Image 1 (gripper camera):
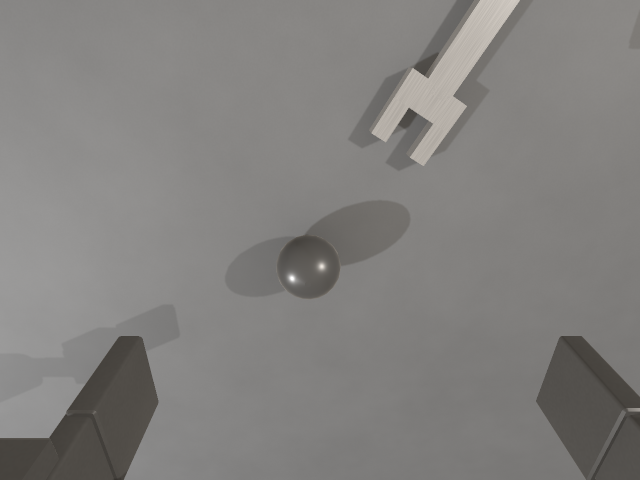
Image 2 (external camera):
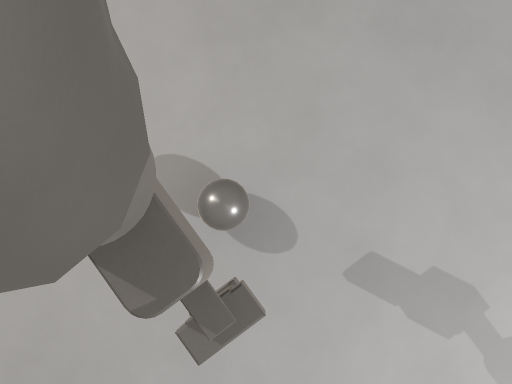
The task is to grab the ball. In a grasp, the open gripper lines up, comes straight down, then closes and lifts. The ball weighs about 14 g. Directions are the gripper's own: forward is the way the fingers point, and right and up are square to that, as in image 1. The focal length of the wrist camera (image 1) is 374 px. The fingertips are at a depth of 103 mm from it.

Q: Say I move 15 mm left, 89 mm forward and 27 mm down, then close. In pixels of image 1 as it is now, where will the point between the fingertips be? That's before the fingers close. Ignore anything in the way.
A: [304, 280]

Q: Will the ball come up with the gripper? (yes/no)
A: no

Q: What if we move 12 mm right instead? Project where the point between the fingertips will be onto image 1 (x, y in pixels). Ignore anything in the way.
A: [392, 370]

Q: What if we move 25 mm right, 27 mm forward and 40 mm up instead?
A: [433, 199]

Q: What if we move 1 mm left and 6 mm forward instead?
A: [346, 354]

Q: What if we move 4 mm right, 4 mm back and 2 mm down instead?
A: [367, 386]

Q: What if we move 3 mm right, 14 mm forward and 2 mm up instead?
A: [357, 330]

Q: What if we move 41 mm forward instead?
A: [341, 287]

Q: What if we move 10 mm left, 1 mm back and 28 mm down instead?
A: [314, 441]

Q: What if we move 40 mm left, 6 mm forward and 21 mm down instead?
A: [219, 408]
